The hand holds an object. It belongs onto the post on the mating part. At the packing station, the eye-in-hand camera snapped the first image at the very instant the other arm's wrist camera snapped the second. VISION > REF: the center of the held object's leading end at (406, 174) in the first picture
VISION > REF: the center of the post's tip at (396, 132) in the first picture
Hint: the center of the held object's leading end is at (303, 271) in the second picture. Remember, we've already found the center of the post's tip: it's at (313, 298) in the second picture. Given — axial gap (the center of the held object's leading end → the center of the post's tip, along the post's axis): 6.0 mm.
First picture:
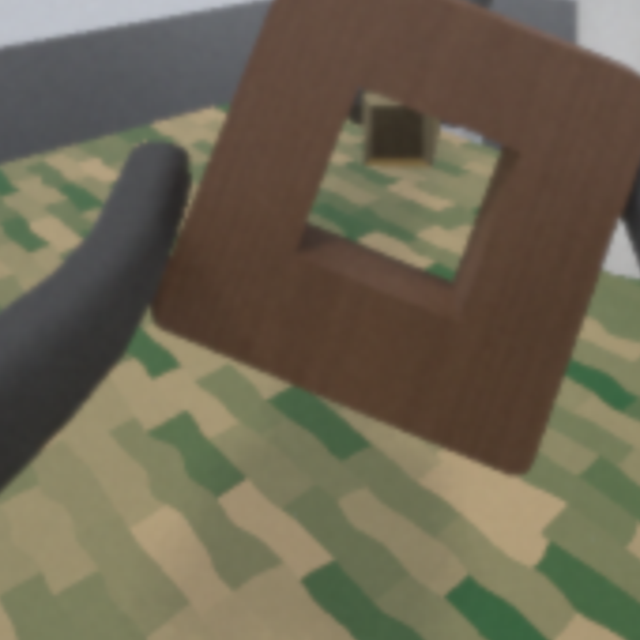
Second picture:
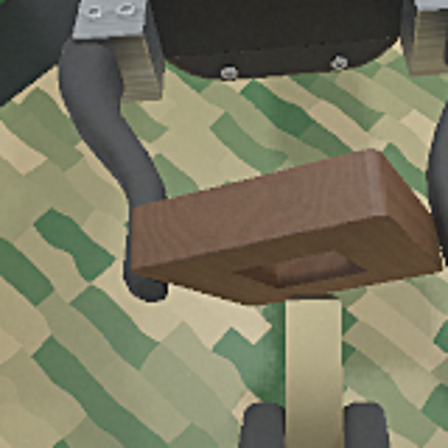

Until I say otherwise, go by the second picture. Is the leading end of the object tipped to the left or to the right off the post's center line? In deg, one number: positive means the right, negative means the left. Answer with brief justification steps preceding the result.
Leading end at (303, 271)
10 mm back along its center line: (298, 223)
If it were straight, that would be at (303, 222)
The difference has a component of 4.8 px to the left
At about 4.98 px/mm, that's 4.8 / 4.98 = 1.0 mm
Its tail end leans asin(1.0 / 10) = 6° that way, so its leading end points to the right
=> 6

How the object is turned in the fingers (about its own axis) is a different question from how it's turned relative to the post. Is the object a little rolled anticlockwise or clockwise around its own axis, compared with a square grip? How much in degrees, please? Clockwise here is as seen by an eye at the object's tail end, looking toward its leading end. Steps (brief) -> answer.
Across its leading end, its midline runs from (197, 292) to (421, 248)
Square in the fingers, that would run from (181, 284) to (423, 259)
So it's rolled about 22° clockwise
=> clockwise, 22°

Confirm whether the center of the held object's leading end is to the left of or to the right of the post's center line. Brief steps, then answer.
Leading end at (303, 271), post at (313, 298)
Gap along the axis ≈ 6.0 mm
Pushed straight on, it lands at (303, 302)
Its miss has a component of 9.9 px to the left
Scale that way ≈ 5.28 px/mm
Offset = 9.9 / 5.28 = 1.9 mm
=> left

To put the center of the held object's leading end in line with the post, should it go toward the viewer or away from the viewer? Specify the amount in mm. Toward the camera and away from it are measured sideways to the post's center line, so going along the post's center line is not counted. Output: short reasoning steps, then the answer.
The second picture: leading end at (303, 271), post at (313, 298)
The first picture: leading end at (406, 174), post at (396, 132)
Let g be the gap along the axis, d the offset away from the second picture's camera, and s the offset to the right in the second picture
s ≈ -1.9 mm
In the second picture it looks 5.1 mm out along the axis: 0.98 g - 0.19 d = 5.1
In the first picture it looks 4.2 mm out along the axis: 0.25 g + 0.89 d + 0.39 s = 4.2
Solving: g = 6.0 mm, d = 3.9 mm
=> toward, 3.9 mm

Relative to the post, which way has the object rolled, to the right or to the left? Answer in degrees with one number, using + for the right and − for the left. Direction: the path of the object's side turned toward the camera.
-22

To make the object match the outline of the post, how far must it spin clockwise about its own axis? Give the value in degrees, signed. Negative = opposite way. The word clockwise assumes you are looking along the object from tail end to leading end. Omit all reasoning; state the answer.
-22
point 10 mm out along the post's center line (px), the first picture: (388, 151)
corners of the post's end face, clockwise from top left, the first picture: (370, 105), (422, 106), (423, 160), (370, 159)
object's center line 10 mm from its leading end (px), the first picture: (407, 199)
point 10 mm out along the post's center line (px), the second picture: (313, 246)
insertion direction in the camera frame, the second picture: [0.01, 0.93, -0.36]
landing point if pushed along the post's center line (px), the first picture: (410, 162)

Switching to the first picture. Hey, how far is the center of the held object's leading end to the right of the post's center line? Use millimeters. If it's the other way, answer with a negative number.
1.9

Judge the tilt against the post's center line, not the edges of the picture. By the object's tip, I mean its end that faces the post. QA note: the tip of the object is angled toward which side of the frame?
Left

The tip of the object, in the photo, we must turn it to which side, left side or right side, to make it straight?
right
